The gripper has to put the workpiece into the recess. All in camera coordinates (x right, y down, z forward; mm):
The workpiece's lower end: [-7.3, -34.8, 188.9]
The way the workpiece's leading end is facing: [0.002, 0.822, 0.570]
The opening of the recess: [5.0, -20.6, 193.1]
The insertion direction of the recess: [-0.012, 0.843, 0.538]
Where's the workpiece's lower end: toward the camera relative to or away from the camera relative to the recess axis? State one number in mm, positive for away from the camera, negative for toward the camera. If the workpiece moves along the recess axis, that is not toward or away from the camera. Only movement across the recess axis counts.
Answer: 4.1

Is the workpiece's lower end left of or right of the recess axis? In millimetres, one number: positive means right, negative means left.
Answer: -12.5

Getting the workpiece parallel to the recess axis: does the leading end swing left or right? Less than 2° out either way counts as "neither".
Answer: neither

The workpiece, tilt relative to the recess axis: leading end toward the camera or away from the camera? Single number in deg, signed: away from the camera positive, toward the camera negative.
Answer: 2
